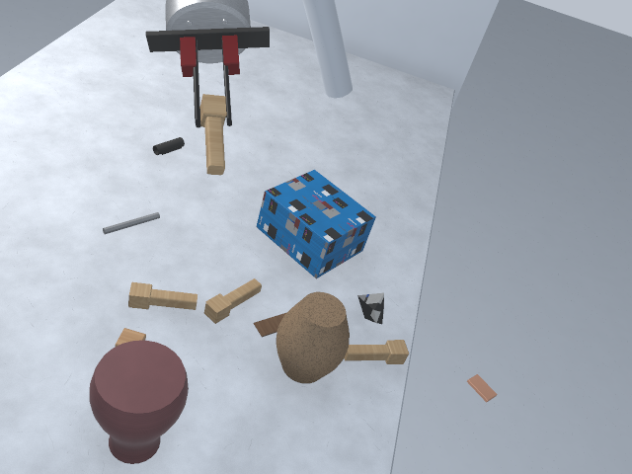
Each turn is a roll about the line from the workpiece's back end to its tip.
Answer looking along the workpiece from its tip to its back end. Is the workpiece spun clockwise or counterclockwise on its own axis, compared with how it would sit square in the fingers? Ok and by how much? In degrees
Clockwise, 14°
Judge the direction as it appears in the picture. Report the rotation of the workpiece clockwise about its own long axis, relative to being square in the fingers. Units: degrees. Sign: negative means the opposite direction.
14
